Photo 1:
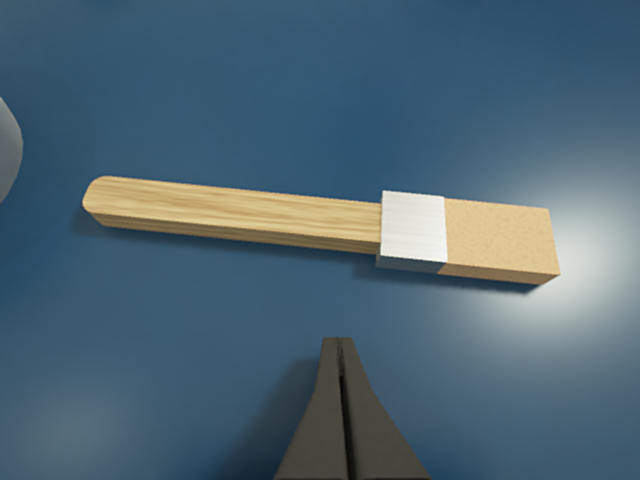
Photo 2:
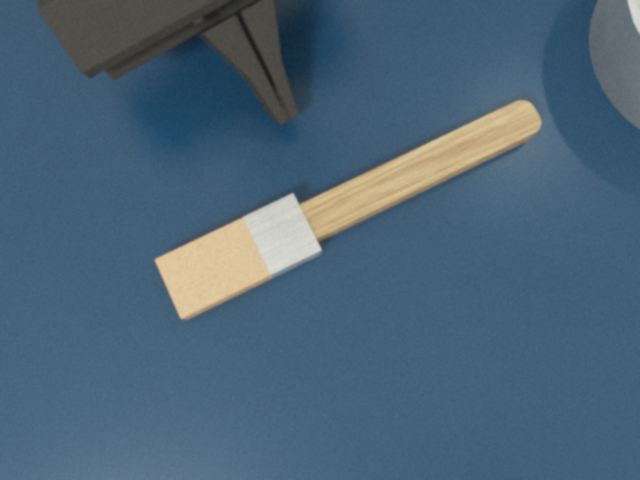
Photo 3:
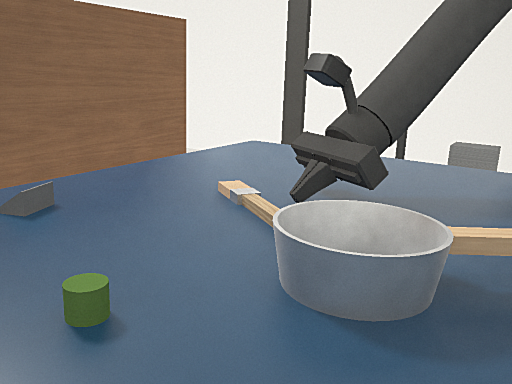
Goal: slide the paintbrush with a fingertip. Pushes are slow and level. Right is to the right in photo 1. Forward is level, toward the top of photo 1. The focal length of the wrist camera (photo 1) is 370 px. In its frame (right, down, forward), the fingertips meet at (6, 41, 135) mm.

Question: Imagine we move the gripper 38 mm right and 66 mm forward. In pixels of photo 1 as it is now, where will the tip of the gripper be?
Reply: (418, 200)

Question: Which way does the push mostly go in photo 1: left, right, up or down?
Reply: up

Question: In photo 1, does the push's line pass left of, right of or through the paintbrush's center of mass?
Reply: Right of it

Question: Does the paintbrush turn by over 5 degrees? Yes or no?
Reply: Yes
